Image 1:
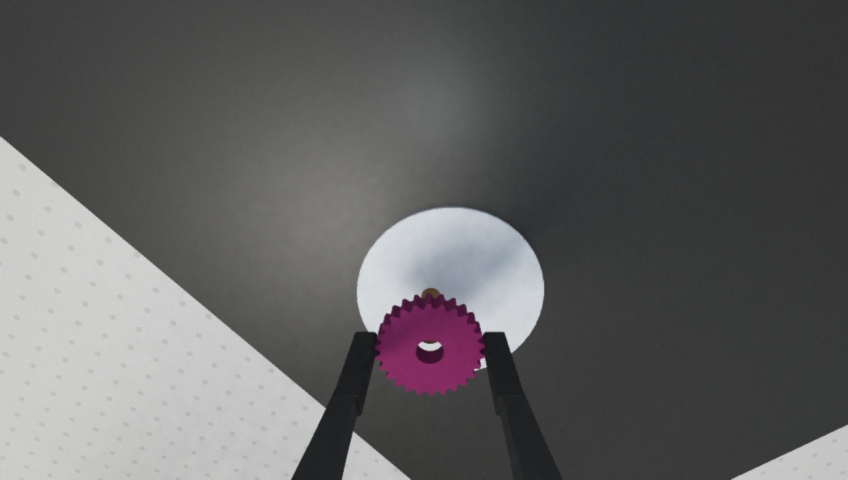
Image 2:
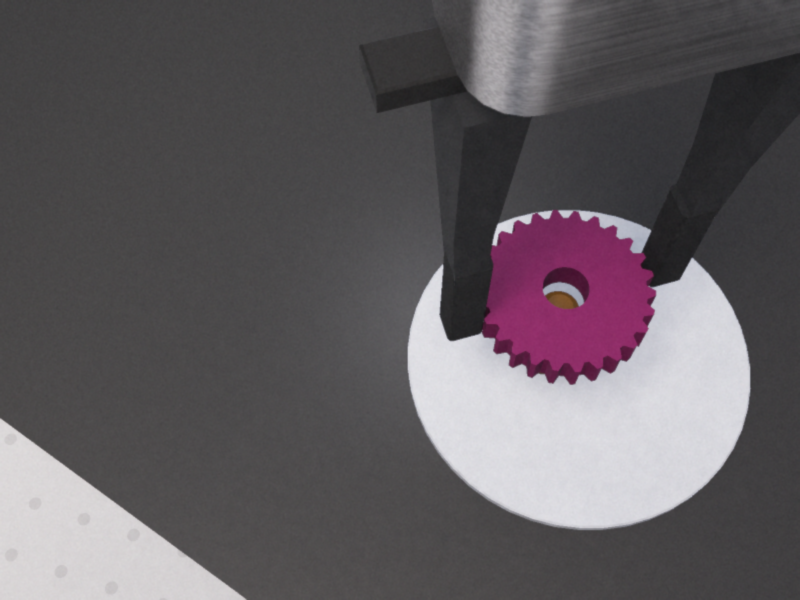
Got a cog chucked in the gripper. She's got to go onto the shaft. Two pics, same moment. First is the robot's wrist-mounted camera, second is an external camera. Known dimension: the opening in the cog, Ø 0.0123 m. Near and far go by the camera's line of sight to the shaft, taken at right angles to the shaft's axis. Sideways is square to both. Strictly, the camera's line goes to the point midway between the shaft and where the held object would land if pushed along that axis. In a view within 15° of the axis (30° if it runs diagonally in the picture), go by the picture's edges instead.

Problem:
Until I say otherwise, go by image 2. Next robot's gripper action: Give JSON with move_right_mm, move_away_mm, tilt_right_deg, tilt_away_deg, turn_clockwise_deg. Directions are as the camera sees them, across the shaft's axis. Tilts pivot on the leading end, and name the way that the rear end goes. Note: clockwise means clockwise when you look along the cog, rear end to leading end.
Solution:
{"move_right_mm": 0.0, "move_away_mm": 0.0, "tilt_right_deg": 0, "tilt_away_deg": 0, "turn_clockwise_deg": 0}
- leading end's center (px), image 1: (430, 339)
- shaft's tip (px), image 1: (430, 336)
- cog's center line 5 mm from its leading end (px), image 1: (429, 346)
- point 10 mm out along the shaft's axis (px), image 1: (429, 350)
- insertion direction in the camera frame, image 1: [0.00, -0.35, 0.94]
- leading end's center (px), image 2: (561, 302)
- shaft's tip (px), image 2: (560, 306)
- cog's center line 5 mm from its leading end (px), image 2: (563, 295)
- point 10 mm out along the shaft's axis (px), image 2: (565, 290)
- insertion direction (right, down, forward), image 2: [0.01, 0.43, 0.90]
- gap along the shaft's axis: 2 mm
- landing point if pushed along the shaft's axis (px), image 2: (560, 306)
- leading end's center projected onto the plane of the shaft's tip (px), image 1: (430, 336)

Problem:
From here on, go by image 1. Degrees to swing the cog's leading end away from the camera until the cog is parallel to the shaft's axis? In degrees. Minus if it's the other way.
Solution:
0.0
